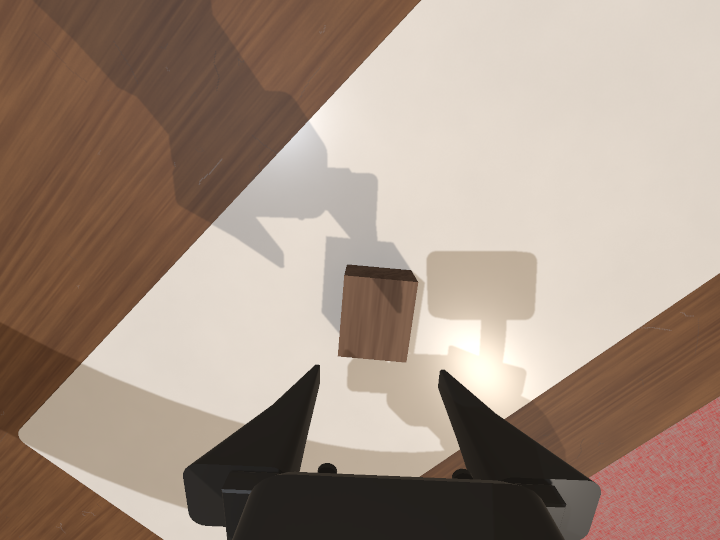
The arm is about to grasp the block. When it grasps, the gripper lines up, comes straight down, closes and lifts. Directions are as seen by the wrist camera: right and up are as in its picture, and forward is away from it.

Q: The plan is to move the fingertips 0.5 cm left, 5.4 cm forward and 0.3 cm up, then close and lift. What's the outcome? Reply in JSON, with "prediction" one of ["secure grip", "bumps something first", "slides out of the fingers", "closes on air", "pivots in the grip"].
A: {"prediction": "secure grip"}

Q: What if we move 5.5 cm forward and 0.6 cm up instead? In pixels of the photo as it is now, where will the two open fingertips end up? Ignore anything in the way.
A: [331, 336] and [416, 339]

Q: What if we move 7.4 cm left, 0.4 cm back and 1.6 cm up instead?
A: [159, 341] and [281, 346]

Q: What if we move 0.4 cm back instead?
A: [319, 376] and [441, 381]

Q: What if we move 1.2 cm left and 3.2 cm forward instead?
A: [307, 354] and [404, 358]

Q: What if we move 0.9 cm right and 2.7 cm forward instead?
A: [341, 357] and [441, 361]

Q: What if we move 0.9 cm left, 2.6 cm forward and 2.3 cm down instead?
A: [311, 398] and [411, 402]

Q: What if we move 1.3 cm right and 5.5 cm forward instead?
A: [350, 344] and [436, 348]

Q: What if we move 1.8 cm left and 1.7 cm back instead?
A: [273, 387] and [407, 393]
